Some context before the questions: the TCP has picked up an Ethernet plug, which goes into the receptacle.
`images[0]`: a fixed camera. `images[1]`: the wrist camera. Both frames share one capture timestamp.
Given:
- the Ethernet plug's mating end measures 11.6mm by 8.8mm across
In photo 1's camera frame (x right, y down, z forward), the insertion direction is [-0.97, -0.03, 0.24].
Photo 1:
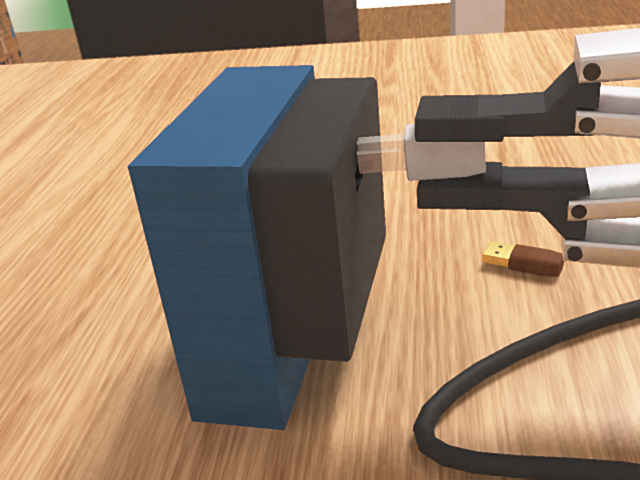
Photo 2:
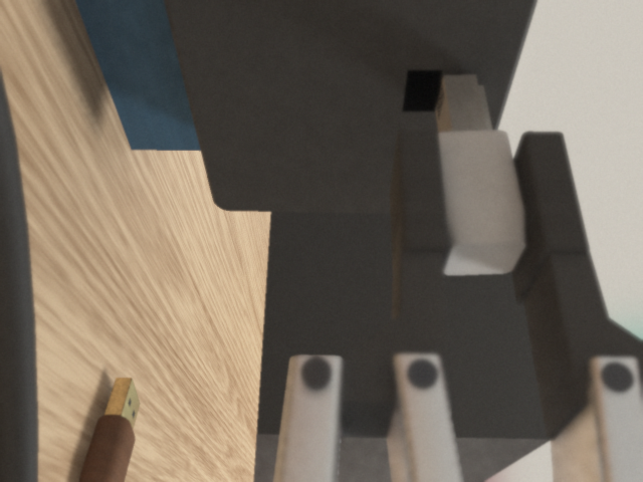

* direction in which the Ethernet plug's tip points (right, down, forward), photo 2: [-0.04, -0.87, 0.49]
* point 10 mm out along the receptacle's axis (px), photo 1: (389, 175)
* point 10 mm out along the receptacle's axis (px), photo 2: (424, 126)
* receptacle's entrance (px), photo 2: (421, 91)
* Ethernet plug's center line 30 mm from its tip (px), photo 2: (475, 215)
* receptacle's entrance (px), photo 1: (359, 175)
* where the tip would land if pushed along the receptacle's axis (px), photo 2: (454, 90)
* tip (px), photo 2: (454, 93)
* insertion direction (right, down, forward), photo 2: [0.02, -0.84, 0.55]
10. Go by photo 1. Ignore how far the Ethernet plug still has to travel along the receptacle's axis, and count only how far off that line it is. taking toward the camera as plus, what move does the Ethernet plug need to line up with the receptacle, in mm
-3 mm
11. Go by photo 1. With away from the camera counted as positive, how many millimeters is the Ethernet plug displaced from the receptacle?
-3 mm
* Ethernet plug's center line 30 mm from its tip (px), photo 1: (454, 149)
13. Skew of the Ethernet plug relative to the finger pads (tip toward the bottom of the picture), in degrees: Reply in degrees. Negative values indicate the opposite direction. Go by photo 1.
3
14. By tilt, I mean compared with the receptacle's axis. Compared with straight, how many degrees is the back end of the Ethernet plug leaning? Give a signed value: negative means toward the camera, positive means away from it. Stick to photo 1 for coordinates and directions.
+2°
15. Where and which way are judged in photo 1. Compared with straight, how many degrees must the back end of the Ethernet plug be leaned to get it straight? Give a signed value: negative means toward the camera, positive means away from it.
-2°
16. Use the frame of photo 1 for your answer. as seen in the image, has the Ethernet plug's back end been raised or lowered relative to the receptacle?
it's been raised.
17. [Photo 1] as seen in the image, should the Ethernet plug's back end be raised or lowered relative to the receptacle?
it should be lowered.
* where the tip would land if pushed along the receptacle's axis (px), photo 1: (357, 156)
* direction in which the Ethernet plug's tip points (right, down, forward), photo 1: [-0.98, 0.06, 0.20]
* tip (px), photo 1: (359, 156)
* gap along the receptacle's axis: 1 mm
